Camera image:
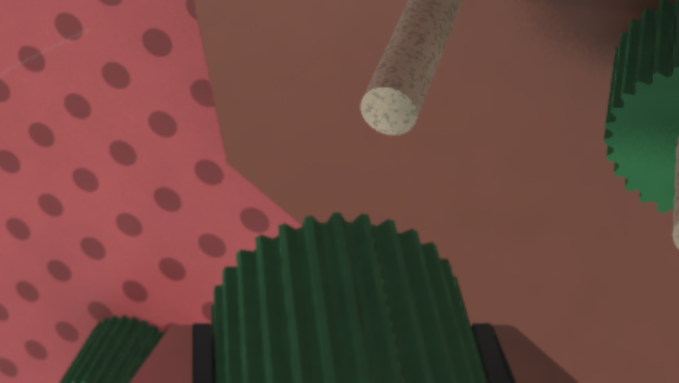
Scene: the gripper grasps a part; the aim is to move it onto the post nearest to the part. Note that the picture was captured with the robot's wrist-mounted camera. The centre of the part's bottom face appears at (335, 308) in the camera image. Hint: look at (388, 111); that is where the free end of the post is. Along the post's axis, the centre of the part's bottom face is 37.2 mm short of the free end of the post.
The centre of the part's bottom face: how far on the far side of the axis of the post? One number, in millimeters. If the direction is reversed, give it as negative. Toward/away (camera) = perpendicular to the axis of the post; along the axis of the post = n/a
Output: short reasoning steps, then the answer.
Leading end at (335, 308), post at (388, 111)
Gap along the axis ≈ 37.2 mm
Pushed straight on, it lands at (406, 126)
Its miss has a component of 6.9 px farther from the camera
Scale that way ≈ 5.61 px/mm
Offset = 6.9 / 5.61 = 1.2 mm
=> 1.2
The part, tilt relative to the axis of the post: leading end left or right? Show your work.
Leading end at (335, 308)
10 mm back along its center line: (345, 378)
If it were straight, that would be at (309, 372)
The difference has a component of 35.6 px right
At about 9.6 px/mm, that's 35.6 / 9.6 = 3.7 mm
Its tail end leans asin(3.7 / 10) = 22° that way, so its leading end points left
=> left
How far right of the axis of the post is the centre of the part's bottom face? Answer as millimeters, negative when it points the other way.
3.1
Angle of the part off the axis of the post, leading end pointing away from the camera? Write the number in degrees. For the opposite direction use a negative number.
5
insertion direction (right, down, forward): [0.38, -0.45, 0.81]
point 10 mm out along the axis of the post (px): (371, 152)
